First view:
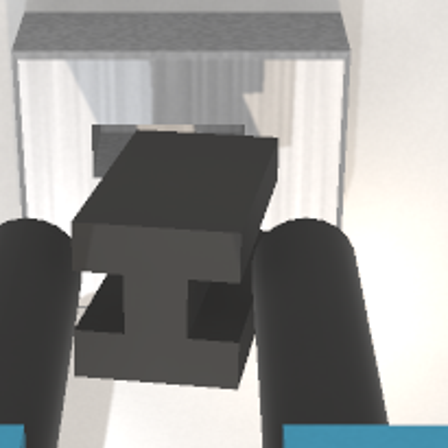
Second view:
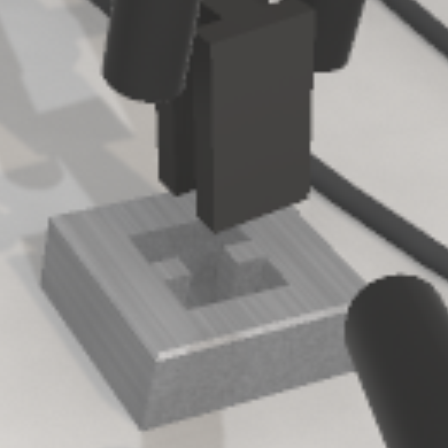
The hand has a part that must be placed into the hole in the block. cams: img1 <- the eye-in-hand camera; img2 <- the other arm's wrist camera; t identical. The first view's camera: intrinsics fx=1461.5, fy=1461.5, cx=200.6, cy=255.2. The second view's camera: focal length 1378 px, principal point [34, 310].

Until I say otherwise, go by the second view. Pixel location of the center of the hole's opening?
[207, 260]
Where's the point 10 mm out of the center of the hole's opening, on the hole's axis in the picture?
[218, 216]
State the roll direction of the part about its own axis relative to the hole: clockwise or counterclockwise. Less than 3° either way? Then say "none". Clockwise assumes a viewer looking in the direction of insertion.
none
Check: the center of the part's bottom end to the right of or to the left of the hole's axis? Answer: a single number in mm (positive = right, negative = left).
1.5
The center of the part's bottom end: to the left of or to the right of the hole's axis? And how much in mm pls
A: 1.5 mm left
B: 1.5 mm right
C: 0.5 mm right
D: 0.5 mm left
B
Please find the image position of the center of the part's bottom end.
[232, 189]
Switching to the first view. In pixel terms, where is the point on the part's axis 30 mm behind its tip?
[166, 284]
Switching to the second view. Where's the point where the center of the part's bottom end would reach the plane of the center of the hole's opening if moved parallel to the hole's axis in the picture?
[220, 239]
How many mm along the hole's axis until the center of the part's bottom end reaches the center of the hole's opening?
11.5 mm
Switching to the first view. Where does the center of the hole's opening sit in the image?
[168, 194]
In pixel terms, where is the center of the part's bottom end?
[206, 201]
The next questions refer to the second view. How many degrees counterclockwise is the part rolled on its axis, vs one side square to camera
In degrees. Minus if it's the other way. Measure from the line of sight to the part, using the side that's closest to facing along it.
31
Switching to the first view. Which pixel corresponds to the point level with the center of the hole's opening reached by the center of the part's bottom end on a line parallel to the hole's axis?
[206, 166]
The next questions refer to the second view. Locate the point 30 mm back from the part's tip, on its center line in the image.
[231, 41]
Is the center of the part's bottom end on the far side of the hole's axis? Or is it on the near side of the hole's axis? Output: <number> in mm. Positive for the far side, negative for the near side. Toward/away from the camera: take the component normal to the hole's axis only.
6.9
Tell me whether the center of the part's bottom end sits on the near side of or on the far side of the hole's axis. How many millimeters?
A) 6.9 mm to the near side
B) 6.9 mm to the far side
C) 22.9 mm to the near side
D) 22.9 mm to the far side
B
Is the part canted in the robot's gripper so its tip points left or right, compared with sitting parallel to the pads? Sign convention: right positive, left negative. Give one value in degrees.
9
